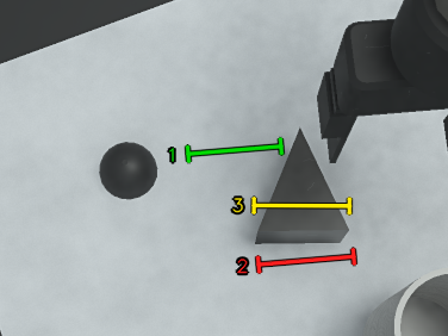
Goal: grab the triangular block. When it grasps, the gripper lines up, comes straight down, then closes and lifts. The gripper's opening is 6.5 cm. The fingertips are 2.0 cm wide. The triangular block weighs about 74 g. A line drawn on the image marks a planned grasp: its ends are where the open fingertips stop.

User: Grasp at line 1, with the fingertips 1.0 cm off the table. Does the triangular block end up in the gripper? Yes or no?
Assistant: No
